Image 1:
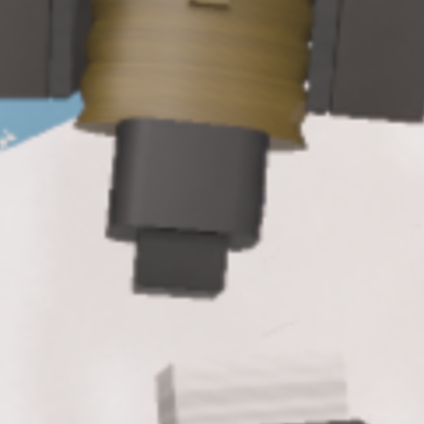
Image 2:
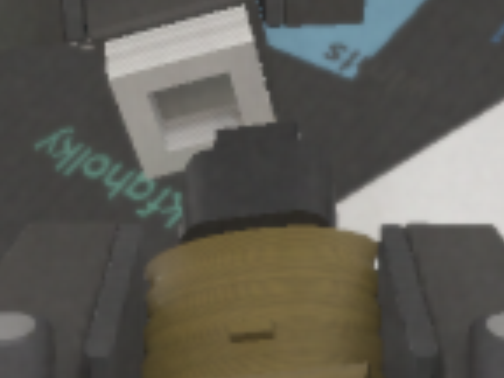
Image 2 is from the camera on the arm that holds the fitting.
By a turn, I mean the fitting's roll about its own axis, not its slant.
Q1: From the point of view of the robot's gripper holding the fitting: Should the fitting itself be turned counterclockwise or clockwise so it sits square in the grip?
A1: Clockwise

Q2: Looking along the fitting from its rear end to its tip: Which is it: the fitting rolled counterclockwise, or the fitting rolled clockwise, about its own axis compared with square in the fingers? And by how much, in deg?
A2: 10° counterclockwise

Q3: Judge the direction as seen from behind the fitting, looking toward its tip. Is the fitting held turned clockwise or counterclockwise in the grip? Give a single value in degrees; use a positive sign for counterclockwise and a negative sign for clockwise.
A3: 10

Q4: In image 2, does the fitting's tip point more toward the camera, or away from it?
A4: Away
